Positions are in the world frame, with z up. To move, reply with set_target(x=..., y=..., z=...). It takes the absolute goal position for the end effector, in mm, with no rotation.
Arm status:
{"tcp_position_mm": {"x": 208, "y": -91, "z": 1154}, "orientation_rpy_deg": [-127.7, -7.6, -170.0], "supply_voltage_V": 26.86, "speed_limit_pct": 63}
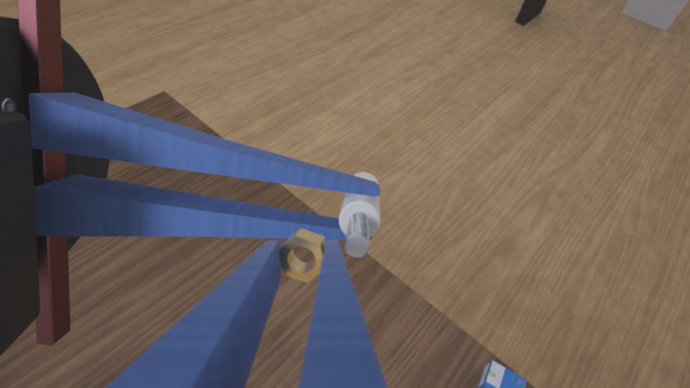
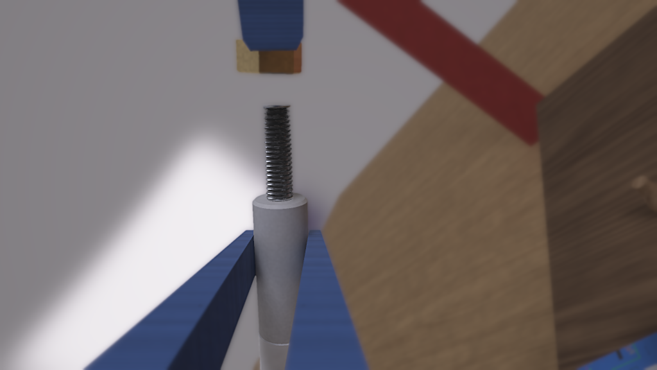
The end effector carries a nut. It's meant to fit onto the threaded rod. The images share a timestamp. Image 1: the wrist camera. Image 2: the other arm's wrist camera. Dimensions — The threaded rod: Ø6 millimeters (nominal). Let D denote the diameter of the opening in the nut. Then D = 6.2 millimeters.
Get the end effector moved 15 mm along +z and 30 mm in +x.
set_target(x=238, y=-91, z=1169)
